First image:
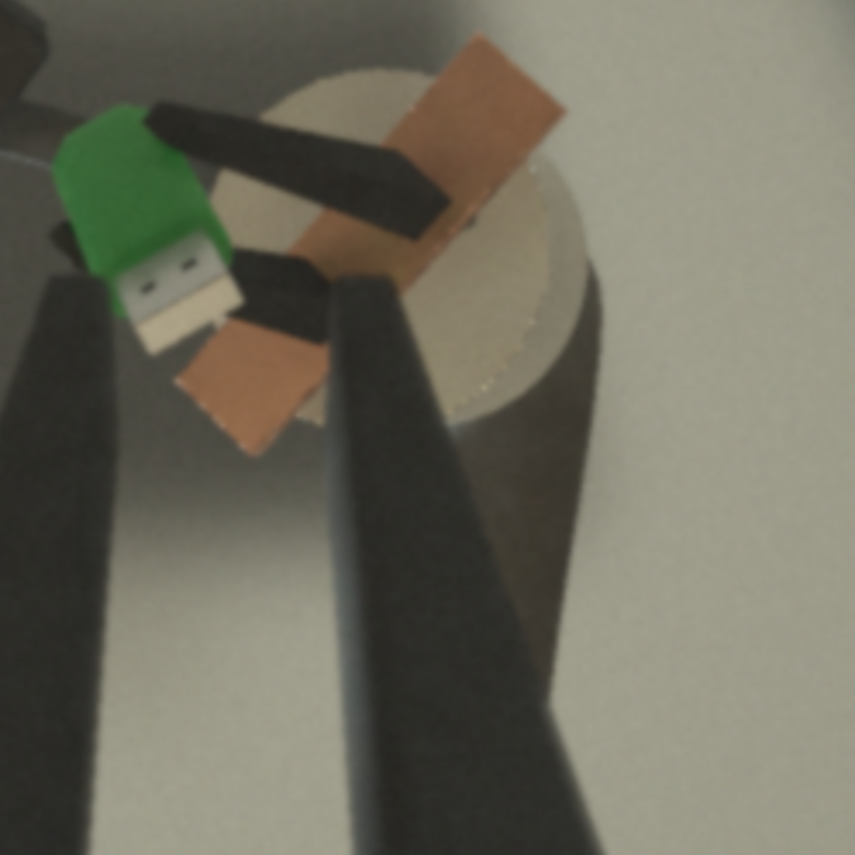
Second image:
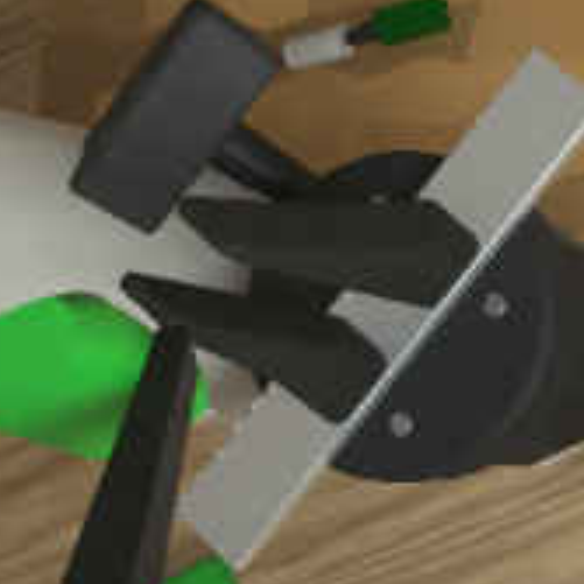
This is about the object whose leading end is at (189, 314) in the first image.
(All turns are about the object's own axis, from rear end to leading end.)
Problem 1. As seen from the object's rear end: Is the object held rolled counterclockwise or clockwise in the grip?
counterclockwise
